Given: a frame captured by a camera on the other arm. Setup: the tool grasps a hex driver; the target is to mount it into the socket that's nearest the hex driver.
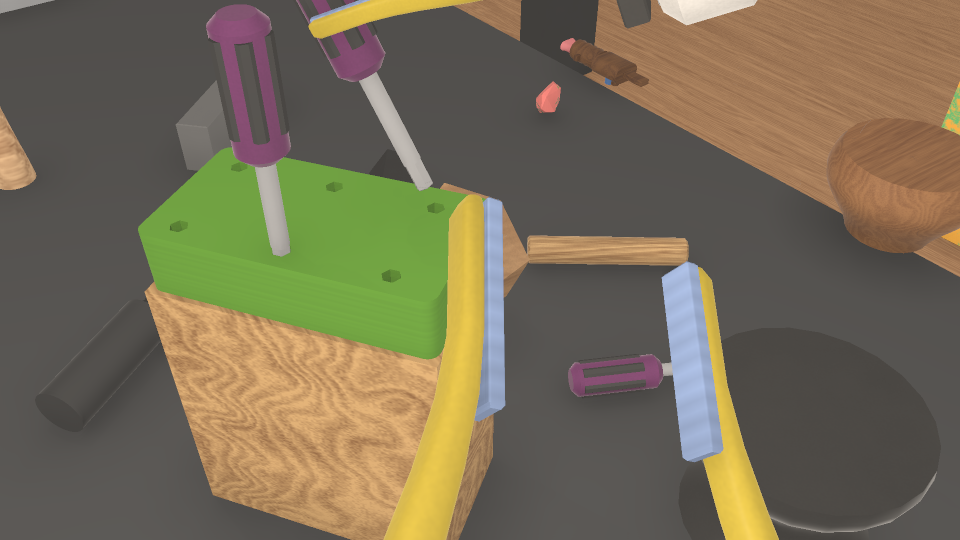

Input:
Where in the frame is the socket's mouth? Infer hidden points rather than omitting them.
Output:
(435, 208)

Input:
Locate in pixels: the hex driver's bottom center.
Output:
(425, 186)

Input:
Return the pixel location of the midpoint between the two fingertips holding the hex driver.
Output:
(323, 12)

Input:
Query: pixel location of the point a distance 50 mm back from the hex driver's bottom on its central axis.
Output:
(355, 53)

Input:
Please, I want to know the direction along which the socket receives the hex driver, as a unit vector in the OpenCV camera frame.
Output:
[0.00, 0.76, 0.65]

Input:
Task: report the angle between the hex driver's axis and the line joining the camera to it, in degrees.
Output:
69°

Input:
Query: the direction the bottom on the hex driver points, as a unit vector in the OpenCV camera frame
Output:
[0.41, 0.78, 0.47]

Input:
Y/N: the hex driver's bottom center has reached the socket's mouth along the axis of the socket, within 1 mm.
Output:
no

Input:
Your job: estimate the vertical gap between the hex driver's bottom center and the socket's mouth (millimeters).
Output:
9.1 mm

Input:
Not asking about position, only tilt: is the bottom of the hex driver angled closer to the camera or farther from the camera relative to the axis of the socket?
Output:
closer

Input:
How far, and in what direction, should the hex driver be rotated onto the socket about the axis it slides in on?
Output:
12 degrees clockwise

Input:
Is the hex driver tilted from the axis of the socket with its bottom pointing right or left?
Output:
right

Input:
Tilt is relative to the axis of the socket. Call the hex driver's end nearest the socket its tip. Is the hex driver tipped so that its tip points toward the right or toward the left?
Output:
Its tip points toward the right.
